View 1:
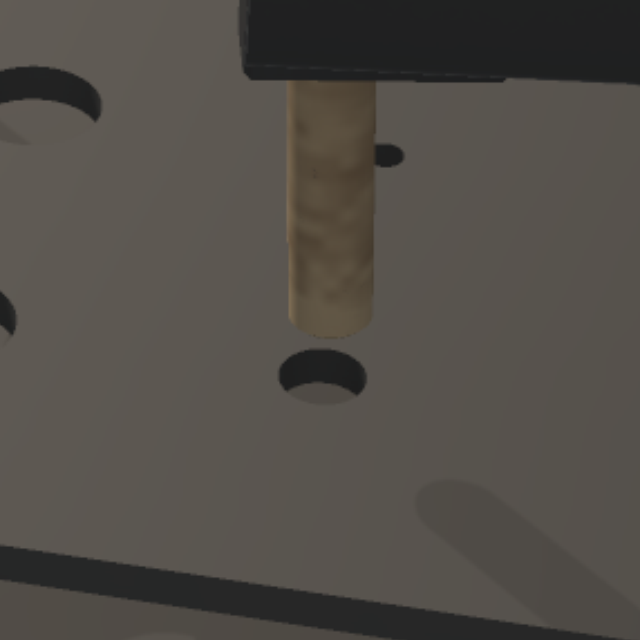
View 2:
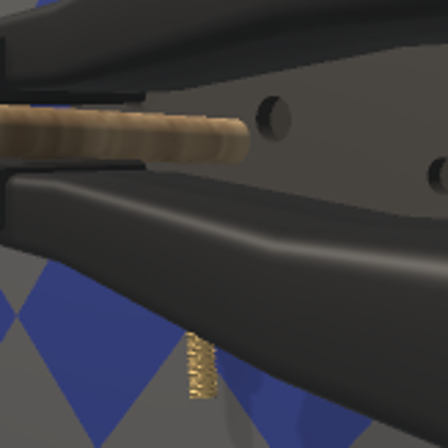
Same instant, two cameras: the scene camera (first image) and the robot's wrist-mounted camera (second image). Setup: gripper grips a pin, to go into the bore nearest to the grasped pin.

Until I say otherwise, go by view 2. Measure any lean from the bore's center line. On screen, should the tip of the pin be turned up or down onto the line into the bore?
up
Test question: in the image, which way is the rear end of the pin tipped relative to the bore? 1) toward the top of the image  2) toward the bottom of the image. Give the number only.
1
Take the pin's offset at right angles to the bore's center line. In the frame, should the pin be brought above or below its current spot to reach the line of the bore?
Above
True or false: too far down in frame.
True
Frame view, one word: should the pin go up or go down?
up
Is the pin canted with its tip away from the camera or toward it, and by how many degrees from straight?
Tip toward the camera, 2.4°
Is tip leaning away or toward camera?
toward
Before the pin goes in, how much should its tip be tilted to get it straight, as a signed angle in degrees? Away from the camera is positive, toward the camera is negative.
+2.4°
